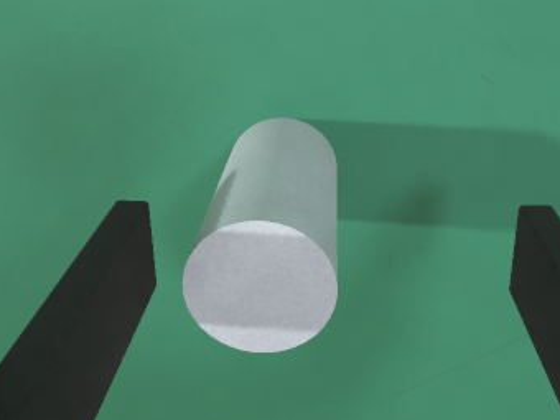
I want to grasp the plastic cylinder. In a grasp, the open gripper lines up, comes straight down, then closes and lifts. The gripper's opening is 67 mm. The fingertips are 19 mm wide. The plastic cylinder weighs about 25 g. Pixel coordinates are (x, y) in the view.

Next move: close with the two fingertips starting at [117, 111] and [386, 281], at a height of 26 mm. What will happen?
It's held firmly, and lifts cleanly.
